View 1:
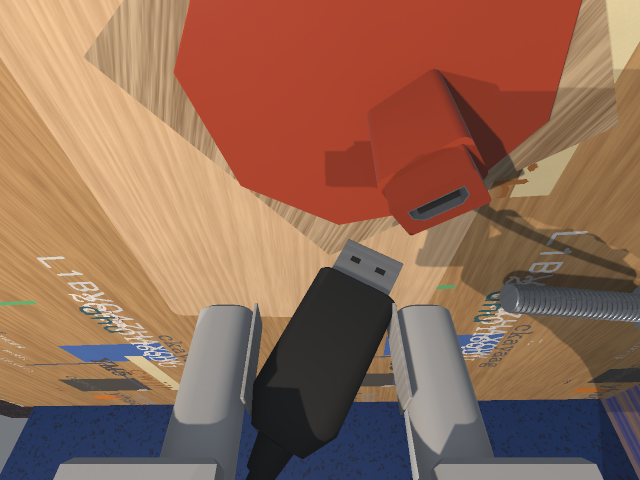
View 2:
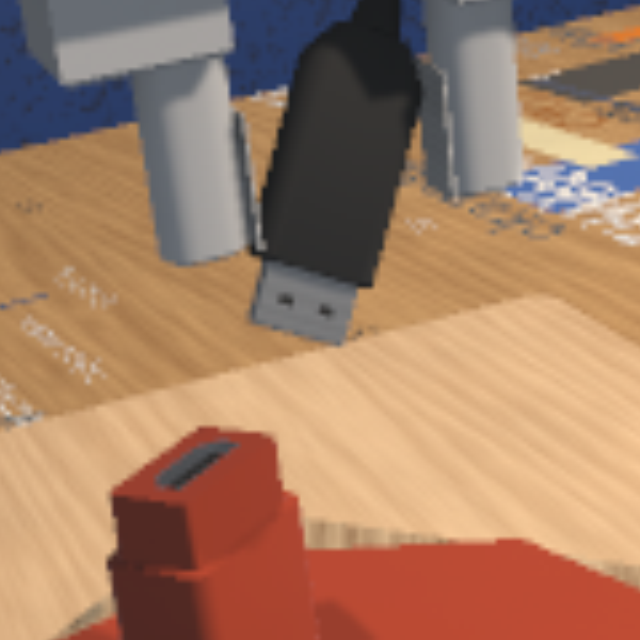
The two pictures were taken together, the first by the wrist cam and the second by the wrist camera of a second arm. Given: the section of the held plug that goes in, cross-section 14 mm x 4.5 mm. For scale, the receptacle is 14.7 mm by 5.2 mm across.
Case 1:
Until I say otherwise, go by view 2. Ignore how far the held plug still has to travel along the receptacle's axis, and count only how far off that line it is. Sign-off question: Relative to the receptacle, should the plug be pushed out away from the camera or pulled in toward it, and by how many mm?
In toward the camera, 7.4 mm
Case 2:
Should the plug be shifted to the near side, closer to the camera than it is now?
Yes
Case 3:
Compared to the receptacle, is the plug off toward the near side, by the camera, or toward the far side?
Toward the far side, 7.4 mm.
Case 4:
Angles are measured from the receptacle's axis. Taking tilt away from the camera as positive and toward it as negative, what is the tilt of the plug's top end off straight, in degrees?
+21°
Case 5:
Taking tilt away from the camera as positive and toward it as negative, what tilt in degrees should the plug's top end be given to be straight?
-21°
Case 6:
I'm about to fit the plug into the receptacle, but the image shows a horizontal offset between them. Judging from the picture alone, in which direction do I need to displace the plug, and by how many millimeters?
Left, 16.3 mm.
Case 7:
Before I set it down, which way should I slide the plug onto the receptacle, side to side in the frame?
Left
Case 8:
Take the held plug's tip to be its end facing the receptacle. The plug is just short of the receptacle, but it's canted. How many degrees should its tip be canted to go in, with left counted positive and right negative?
-24°
